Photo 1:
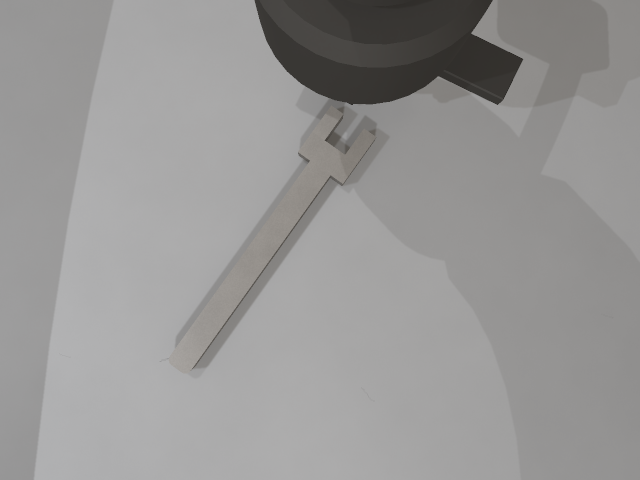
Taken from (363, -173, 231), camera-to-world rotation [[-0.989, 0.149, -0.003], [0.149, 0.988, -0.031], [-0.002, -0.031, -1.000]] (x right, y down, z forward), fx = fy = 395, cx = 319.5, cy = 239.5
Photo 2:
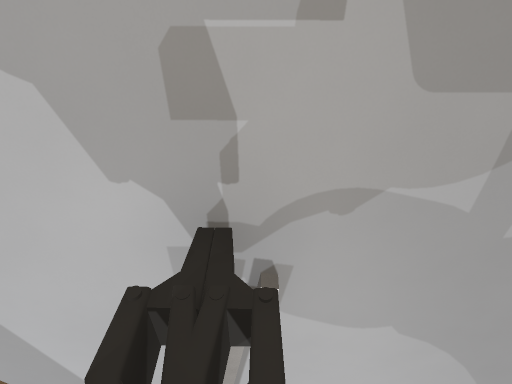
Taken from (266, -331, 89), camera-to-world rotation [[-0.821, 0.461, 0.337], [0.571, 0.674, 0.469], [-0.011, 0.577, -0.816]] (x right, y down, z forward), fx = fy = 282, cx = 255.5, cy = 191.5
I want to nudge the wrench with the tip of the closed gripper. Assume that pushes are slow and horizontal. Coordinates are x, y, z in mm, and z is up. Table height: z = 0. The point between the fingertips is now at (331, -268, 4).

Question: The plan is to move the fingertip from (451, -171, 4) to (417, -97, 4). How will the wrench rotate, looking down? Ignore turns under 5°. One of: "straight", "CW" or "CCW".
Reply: CCW
